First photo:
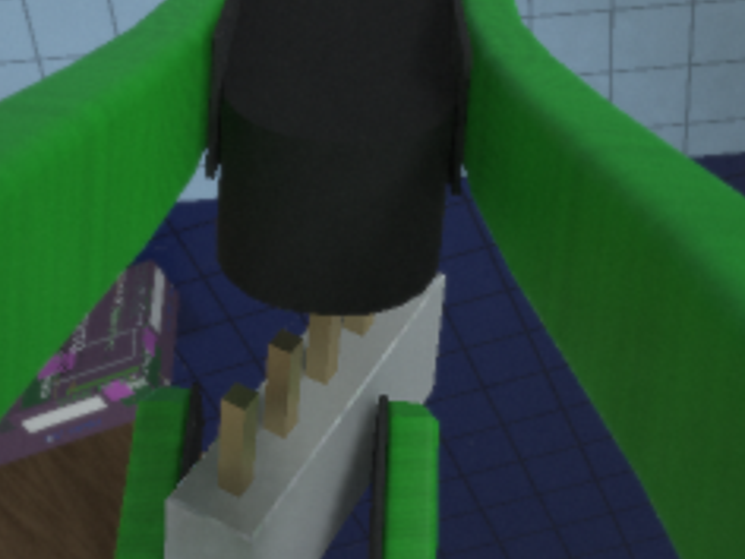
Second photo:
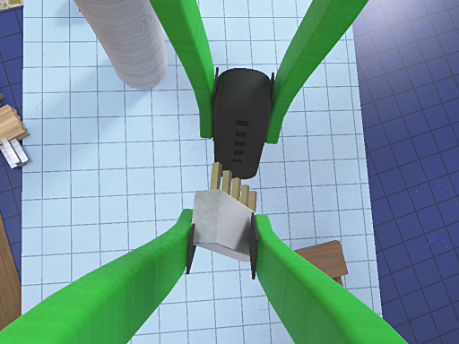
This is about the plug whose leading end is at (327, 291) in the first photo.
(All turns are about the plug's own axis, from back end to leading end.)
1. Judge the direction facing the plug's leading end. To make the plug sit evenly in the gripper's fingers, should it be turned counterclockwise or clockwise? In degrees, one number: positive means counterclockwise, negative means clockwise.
26
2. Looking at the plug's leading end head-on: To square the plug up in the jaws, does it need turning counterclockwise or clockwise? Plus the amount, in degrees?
26° counterclockwise
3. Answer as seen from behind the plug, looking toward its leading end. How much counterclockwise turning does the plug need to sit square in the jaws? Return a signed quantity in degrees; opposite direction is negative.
-26
